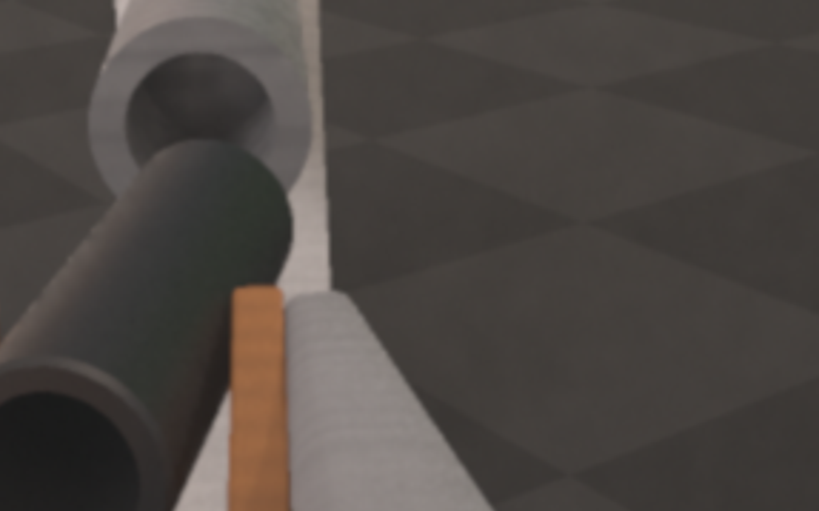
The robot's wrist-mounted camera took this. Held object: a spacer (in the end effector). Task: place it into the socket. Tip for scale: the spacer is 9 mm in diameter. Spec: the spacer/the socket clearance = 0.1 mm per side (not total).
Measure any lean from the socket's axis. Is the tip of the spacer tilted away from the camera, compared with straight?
No

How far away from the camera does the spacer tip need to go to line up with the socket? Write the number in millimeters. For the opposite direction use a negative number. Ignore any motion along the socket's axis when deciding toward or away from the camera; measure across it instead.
-0.9

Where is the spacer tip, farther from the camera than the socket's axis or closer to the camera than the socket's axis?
Farther

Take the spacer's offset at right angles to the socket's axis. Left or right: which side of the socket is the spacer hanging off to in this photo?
right

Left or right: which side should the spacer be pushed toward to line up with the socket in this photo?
left

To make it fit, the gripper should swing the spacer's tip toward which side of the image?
Left
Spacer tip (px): [209, 222]
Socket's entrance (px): [200, 126]
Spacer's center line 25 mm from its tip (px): [63, 460]
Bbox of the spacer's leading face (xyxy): [126, 139, 294, 304]
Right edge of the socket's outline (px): [275, 134]
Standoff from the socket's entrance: 14.0 mm
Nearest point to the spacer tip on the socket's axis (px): [190, 204]
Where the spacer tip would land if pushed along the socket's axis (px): [216, 142]
